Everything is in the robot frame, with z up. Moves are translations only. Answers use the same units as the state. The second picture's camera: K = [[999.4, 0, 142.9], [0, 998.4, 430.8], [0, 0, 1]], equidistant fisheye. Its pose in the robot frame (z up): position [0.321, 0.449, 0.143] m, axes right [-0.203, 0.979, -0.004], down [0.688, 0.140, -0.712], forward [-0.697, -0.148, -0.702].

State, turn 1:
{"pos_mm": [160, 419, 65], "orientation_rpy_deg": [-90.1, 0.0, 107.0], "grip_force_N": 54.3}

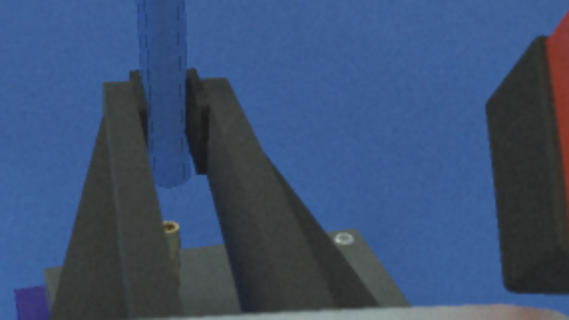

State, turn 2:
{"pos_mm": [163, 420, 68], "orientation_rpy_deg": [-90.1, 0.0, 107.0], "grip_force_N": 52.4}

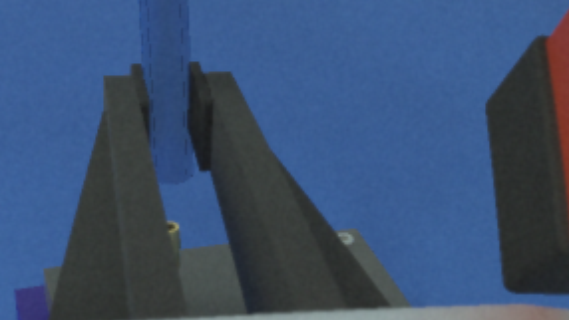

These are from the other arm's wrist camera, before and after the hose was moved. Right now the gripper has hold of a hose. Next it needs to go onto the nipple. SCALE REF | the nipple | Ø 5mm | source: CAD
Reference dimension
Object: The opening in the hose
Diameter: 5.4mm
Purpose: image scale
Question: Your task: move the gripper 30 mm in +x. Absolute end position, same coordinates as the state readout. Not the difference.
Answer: [193, 420, 68]
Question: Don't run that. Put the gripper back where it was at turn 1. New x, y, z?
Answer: [160, 419, 65]
